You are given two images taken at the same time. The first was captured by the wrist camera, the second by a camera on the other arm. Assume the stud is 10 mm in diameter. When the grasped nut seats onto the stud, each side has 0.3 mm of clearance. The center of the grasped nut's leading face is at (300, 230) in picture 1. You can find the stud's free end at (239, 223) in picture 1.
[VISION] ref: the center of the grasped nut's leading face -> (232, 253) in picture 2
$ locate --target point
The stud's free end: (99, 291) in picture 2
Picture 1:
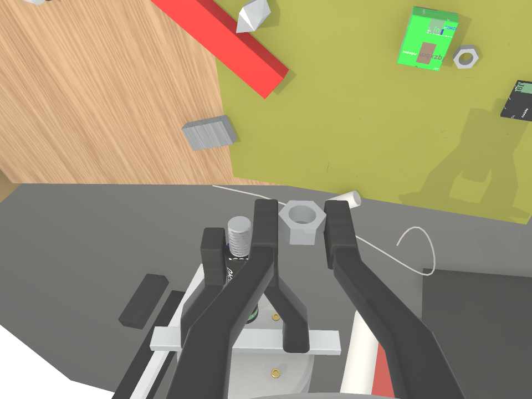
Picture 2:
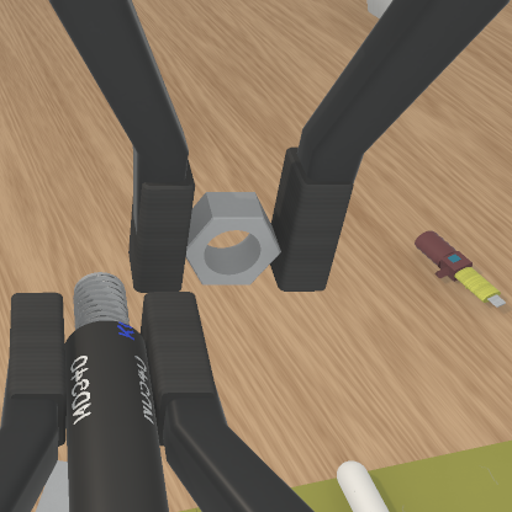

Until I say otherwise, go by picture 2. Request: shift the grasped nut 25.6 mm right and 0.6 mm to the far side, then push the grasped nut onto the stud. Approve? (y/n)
No. That move goes the wrong way. Shift the grasped nut 25.6 mm left and 0.6 mm to the far side. Then slide it straight on.
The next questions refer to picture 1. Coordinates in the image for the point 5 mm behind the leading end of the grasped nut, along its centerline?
(301, 221)
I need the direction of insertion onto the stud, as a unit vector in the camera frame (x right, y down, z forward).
[0.00, 0.76, 0.65]
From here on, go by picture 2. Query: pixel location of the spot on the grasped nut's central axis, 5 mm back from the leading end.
(227, 237)
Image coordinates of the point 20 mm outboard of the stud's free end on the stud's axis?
(93, 228)
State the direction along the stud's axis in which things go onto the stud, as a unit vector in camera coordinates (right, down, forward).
[0.01, 0.64, -0.77]
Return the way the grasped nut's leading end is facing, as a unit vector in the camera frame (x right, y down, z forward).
[0.00, 0.64, -0.77]
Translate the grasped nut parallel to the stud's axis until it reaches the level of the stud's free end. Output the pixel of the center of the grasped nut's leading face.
(235, 263)
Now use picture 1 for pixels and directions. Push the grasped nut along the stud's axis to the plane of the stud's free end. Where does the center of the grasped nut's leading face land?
(300, 235)
